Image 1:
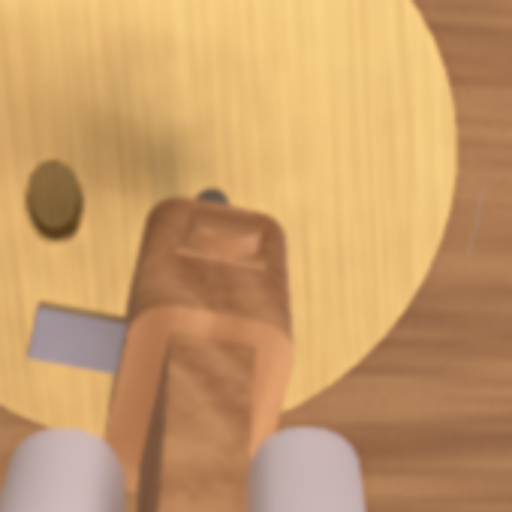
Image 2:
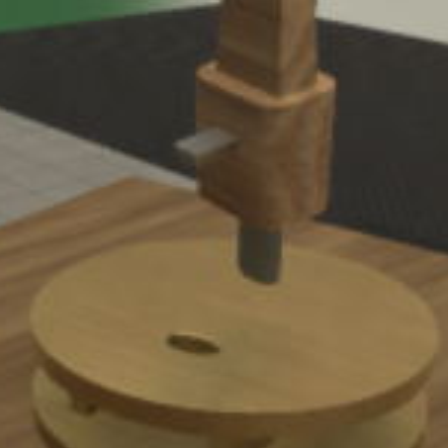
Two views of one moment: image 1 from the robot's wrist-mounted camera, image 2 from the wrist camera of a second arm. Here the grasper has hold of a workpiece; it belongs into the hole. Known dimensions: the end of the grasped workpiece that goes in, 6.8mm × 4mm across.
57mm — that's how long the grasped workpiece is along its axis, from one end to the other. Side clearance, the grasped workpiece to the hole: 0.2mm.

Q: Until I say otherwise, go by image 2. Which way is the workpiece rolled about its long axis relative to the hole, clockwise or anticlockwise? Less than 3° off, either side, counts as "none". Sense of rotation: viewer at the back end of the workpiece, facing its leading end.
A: Clockwise
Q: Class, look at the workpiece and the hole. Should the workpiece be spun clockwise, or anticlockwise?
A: anticlockwise
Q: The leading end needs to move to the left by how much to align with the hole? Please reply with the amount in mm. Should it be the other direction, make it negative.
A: 8
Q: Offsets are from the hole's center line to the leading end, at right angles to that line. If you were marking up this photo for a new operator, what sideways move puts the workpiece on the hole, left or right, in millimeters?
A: Left, 8 mm
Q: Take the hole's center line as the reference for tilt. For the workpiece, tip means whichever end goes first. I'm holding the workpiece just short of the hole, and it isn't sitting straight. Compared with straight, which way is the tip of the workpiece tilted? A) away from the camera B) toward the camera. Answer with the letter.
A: A
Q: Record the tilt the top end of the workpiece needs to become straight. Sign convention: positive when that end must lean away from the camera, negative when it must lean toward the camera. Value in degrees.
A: 11°
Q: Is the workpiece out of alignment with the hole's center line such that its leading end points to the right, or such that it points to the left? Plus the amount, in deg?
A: Right, 2°
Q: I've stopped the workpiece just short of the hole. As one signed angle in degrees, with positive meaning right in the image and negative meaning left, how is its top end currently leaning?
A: -2°
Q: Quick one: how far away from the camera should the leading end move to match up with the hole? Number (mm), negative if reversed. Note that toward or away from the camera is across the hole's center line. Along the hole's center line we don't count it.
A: -10
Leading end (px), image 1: (207, 222)
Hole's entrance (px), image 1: (54, 202)
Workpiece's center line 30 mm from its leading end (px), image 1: (194, 445)
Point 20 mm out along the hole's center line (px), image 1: (62, 306)
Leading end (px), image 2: (258, 272)
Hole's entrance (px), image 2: (192, 342)
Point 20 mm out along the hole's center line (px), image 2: (198, 184)
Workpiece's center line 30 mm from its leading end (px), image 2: (266, 44)
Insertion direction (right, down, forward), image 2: [-0.02, 0.90, 0.44]
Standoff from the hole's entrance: 5 mm
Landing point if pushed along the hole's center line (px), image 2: (255, 311)
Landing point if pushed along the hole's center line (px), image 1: (198, 198)
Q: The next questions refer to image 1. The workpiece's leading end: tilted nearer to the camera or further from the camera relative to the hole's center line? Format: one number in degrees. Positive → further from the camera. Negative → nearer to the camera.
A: -3
